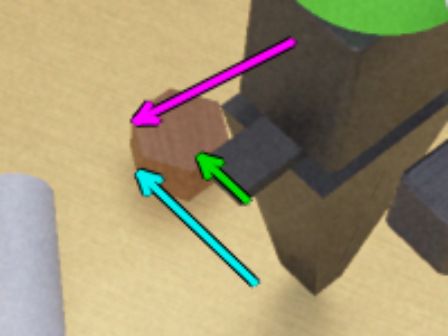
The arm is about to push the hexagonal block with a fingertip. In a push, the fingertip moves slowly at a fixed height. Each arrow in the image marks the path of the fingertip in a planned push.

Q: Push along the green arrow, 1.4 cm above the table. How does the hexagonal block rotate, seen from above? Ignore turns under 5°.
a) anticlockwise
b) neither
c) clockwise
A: b
